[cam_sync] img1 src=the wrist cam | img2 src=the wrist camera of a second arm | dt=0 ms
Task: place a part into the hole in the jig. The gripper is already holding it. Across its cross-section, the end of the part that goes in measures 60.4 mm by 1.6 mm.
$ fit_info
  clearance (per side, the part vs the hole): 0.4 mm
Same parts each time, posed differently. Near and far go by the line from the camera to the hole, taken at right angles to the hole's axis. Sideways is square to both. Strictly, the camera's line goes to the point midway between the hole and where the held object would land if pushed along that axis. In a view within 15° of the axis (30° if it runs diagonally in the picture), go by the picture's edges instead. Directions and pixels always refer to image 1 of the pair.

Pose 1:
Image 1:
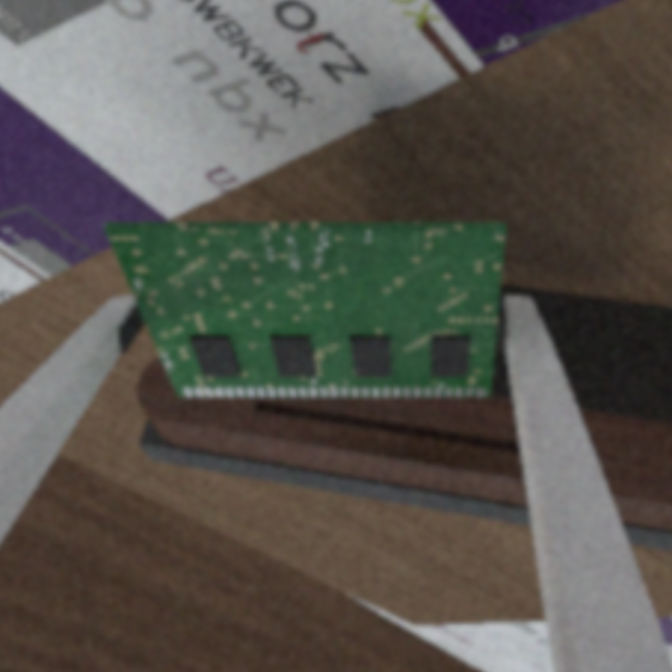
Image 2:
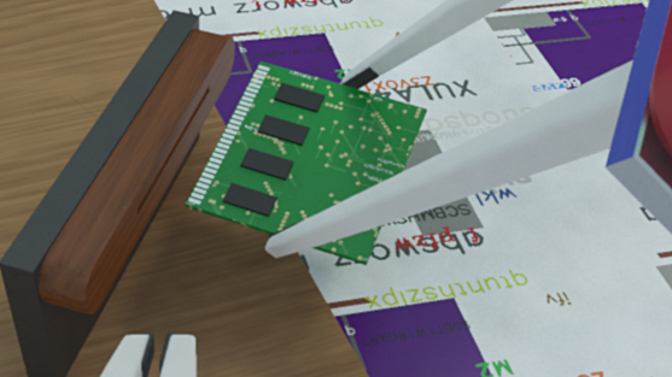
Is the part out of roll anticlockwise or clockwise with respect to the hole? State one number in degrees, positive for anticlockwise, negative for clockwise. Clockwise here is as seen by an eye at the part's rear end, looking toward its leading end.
+12

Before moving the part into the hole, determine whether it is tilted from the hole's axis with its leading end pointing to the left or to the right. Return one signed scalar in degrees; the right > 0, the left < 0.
-4

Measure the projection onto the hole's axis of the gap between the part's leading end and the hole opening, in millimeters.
12 mm

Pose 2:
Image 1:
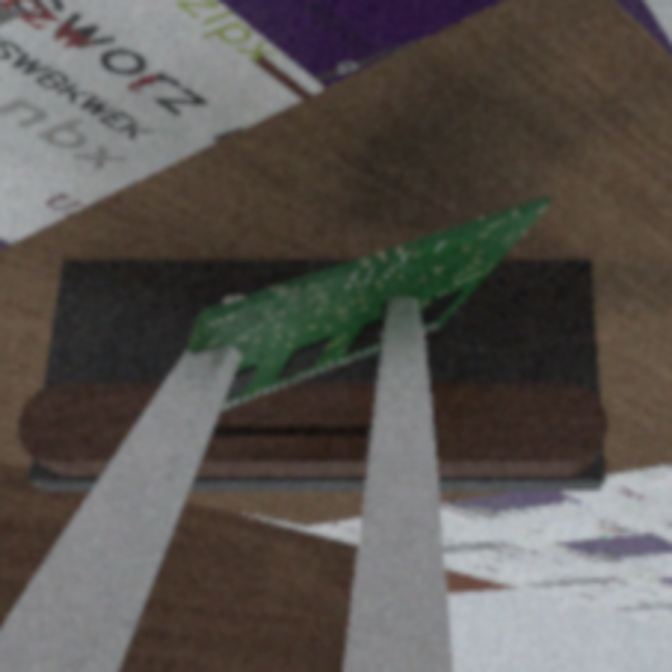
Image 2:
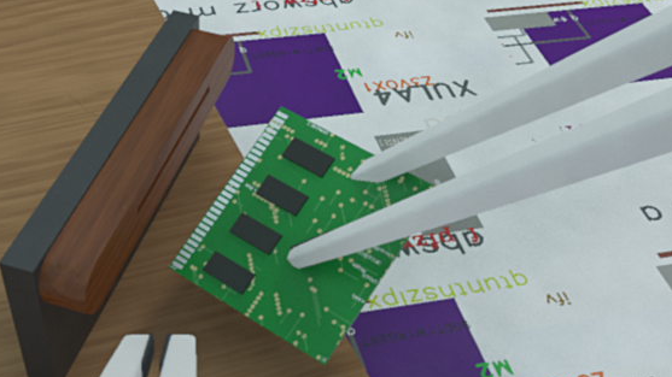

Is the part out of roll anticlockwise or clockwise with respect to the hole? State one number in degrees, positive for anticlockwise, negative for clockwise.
+27

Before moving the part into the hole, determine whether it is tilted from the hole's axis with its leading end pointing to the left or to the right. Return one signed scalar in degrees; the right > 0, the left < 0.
-18

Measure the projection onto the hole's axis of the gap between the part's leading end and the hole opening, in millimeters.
18 mm

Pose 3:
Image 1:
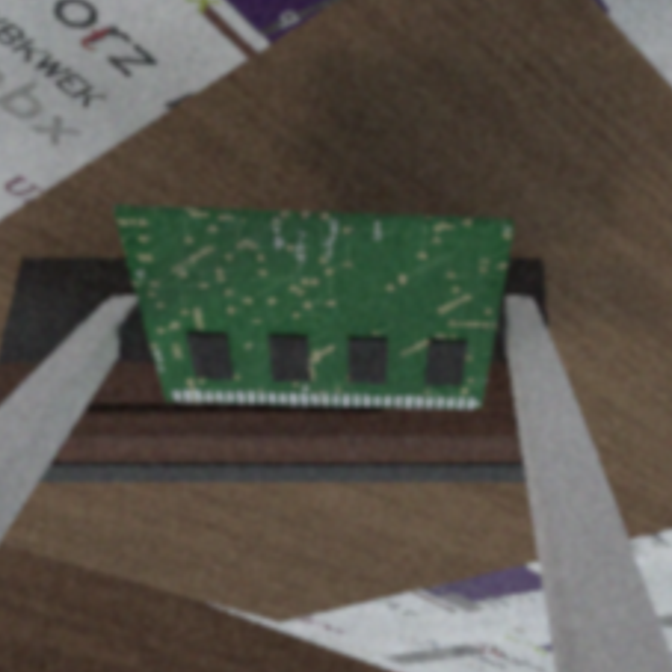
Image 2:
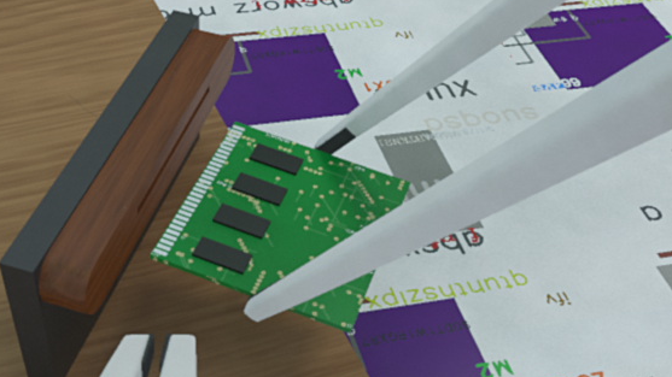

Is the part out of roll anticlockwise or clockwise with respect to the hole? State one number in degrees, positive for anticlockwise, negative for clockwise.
0

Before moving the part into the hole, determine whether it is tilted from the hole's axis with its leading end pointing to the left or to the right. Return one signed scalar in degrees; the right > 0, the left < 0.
-5

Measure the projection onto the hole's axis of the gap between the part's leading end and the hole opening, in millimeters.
13 mm

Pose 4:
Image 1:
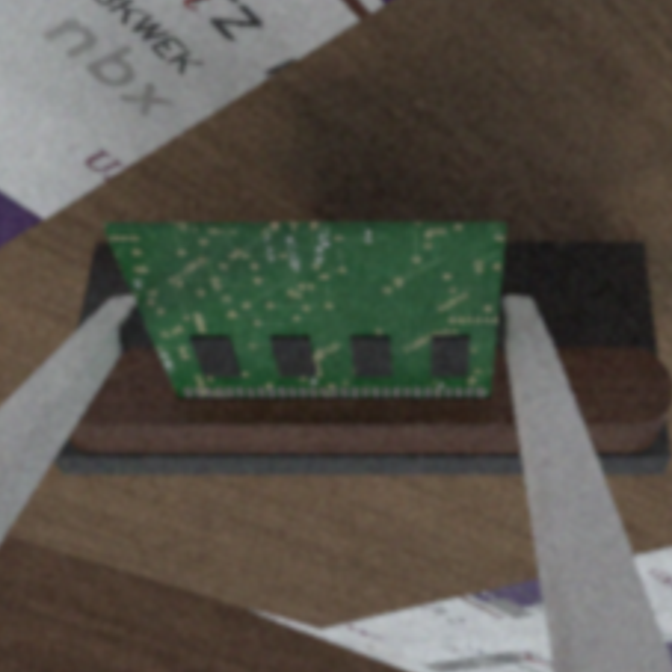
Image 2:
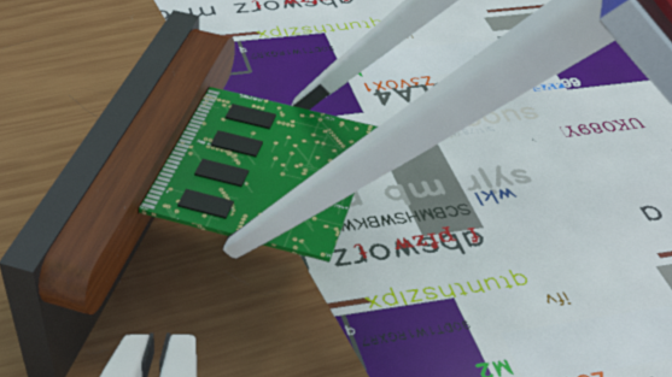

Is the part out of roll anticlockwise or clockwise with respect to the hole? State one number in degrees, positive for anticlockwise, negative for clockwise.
0

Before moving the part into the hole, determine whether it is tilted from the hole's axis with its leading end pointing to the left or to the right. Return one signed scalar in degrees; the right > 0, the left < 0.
0

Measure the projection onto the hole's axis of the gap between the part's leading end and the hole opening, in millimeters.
0 mm

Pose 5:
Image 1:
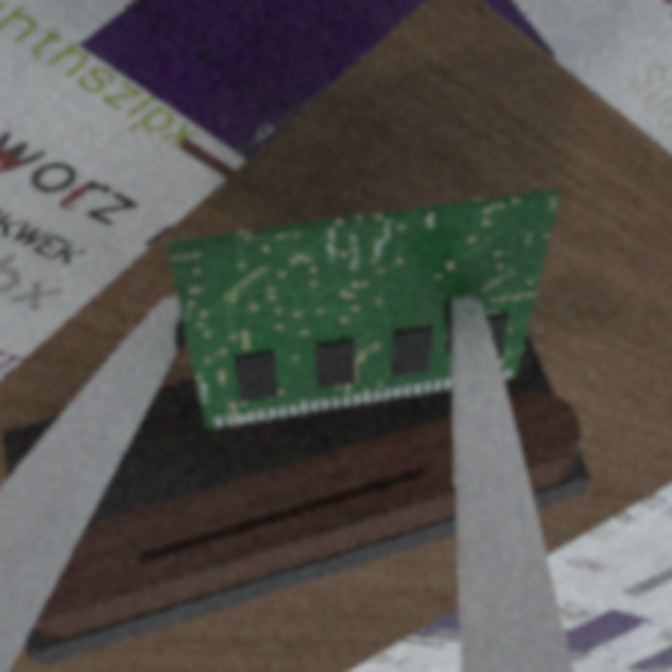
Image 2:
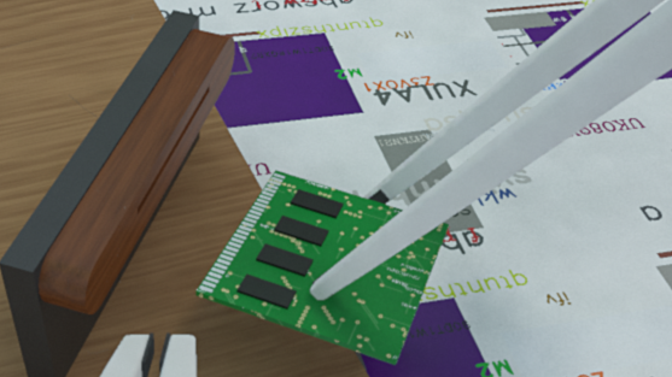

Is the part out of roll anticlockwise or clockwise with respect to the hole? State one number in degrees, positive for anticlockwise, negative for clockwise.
-5

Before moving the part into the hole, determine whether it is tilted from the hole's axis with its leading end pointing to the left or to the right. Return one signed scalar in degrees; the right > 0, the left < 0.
-4

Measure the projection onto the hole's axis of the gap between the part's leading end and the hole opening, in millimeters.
27 mm

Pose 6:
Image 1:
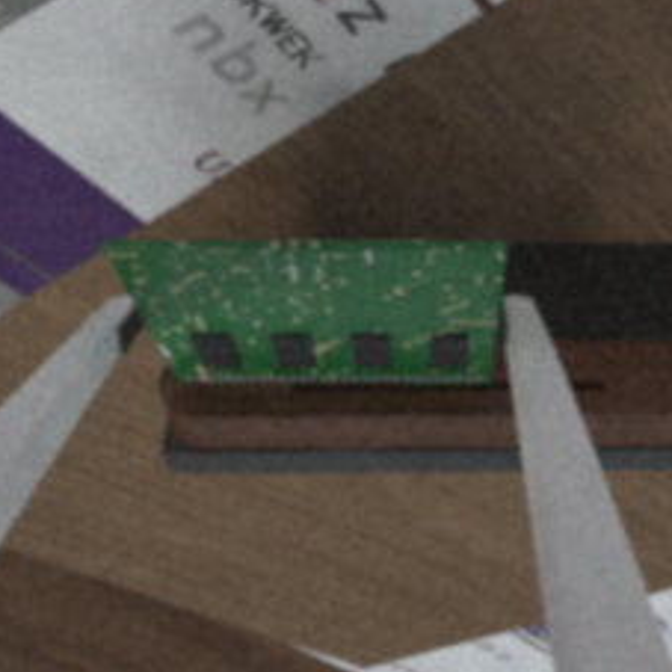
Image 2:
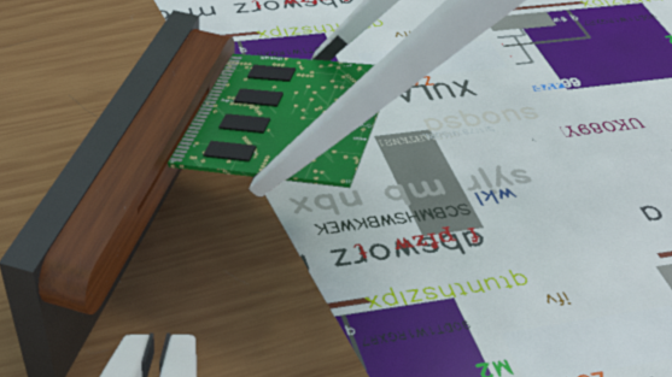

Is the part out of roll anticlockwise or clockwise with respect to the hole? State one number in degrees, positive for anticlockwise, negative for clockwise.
0

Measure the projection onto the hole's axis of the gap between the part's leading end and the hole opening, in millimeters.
0 mm
